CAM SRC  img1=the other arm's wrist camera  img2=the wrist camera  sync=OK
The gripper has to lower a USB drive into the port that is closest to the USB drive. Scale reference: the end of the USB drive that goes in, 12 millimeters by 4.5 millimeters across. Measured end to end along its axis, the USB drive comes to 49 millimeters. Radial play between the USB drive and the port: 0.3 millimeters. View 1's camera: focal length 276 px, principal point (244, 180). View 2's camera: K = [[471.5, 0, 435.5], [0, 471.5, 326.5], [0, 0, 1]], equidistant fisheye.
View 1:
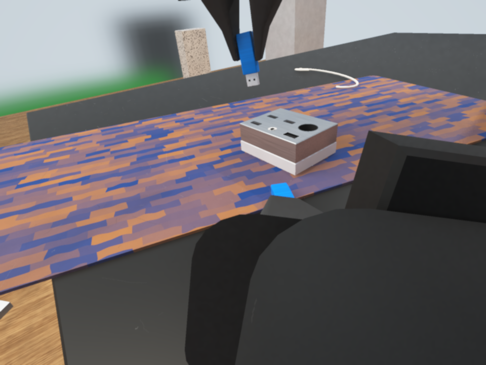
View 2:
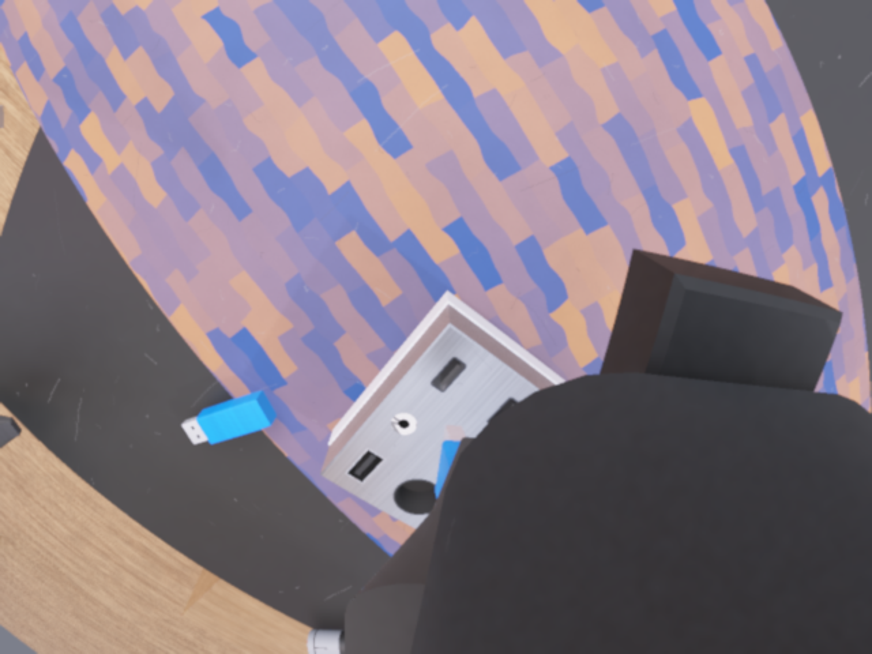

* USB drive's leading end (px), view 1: (253, 85)
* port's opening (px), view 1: (255, 123)
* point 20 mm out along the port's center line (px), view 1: (254, 105)
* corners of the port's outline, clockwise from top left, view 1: (250, 122), (253, 121), (261, 123), (258, 125)
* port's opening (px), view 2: (448, 374)
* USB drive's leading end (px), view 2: (450, 445)
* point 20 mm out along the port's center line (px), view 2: (449, 405)
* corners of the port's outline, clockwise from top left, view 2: (454, 357), (465, 365), (442, 391), (431, 383)
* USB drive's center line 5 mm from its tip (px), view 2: (453, 453)
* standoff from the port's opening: 40.9 mm
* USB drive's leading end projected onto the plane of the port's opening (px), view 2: (447, 374)
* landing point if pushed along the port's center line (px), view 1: (255, 123)

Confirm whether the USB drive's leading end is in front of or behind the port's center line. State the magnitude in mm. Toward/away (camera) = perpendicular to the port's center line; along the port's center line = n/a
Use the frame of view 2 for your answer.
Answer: in front, 0.1 mm

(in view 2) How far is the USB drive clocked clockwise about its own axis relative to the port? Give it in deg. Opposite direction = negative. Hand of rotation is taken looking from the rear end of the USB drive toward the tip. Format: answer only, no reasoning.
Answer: -30

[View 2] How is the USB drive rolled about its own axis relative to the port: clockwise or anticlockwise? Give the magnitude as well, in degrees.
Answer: anticlockwise, 30°

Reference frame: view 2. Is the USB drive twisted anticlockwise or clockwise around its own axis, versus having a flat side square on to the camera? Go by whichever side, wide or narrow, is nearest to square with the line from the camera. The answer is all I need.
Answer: clockwise

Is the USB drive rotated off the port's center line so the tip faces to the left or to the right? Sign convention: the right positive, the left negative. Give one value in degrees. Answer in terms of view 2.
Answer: -8

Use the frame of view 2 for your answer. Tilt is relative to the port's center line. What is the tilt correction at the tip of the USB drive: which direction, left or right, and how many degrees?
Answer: Right, 8°

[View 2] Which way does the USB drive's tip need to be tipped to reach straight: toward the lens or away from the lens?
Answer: Toward the lens, by 8°.

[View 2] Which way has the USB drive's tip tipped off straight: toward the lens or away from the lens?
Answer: Away from the lens, by 8°.
